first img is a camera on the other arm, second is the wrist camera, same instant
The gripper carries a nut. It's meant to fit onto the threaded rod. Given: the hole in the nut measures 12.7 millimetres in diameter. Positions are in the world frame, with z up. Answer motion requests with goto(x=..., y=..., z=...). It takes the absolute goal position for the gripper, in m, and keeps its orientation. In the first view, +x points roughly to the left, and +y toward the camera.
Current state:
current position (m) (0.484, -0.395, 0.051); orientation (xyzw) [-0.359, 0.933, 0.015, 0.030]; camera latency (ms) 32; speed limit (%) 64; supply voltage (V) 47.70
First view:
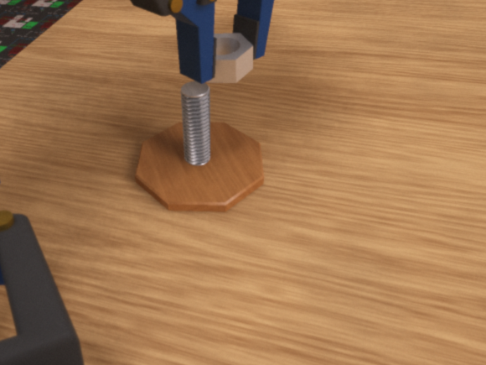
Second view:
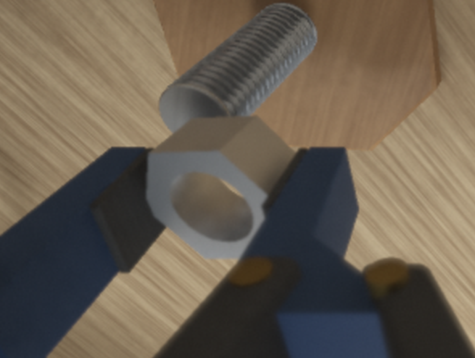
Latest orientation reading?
[-0.359, 0.933, 0.015, 0.030]
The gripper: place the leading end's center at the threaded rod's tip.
goto(x=0.496, y=-0.392, z=0.045)
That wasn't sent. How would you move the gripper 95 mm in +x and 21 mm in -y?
goto(x=0.579, y=-0.416, z=0.051)
